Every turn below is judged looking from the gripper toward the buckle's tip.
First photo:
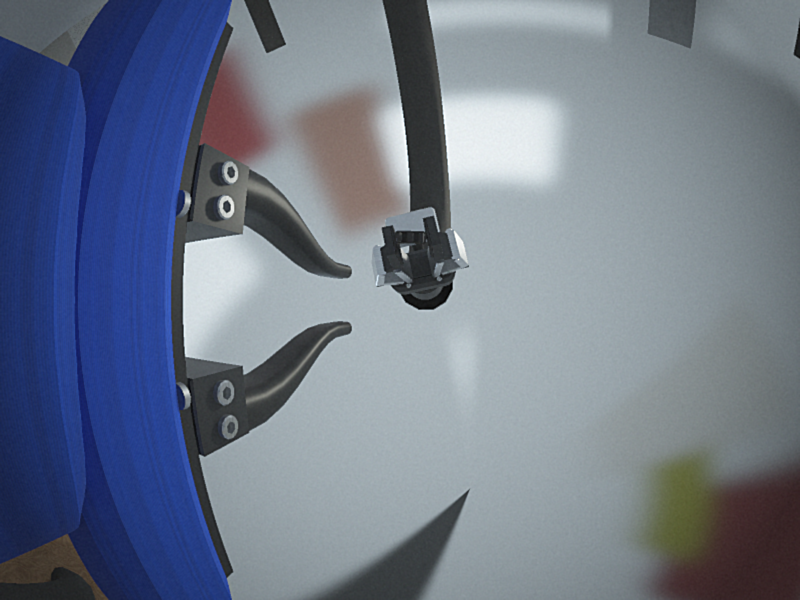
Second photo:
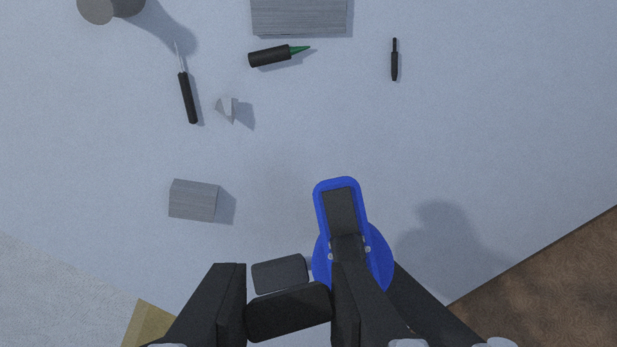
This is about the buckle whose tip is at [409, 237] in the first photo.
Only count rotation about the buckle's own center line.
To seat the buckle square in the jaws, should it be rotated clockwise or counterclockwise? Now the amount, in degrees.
15° clockwise
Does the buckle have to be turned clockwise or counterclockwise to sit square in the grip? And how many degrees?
15° clockwise
